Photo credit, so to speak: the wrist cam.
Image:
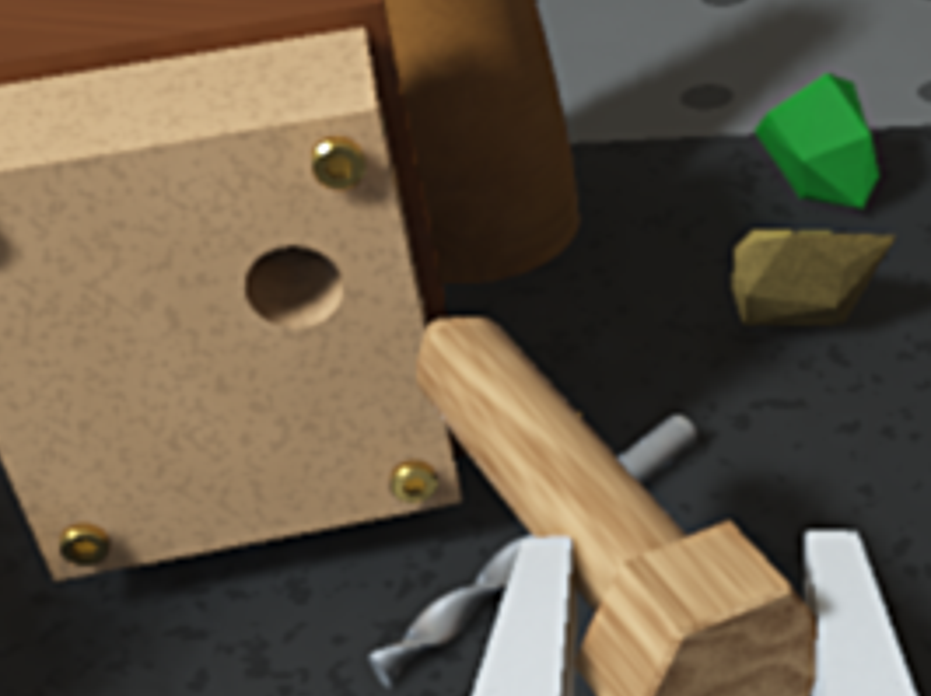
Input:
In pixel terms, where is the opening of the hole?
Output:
(294, 287)

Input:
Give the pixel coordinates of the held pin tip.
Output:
(439, 334)

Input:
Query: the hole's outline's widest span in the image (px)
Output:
99 px

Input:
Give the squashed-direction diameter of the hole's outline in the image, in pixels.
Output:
82 px

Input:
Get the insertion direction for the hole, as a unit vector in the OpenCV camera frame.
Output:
[-0.21, -0.62, 0.75]

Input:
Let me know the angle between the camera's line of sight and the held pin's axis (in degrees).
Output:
36.9°

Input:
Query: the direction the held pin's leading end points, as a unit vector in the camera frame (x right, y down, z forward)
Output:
[-0.50, -0.53, 0.68]

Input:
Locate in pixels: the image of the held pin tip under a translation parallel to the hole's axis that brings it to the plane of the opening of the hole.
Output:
(427, 265)

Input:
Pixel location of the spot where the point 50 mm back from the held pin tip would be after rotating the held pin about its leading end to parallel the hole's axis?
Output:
(492, 634)

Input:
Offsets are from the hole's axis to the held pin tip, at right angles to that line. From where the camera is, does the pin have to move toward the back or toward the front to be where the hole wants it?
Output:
back

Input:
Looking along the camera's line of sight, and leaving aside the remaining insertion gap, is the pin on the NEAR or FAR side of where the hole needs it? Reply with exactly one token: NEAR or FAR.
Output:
NEAR

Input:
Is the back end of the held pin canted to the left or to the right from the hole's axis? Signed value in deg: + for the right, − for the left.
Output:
17.4

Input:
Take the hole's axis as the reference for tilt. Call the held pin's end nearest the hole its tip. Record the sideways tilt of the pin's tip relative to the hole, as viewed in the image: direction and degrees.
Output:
Left, 17.4°

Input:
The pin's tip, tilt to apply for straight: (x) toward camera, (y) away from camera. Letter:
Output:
x

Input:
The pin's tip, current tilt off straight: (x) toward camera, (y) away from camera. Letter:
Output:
y
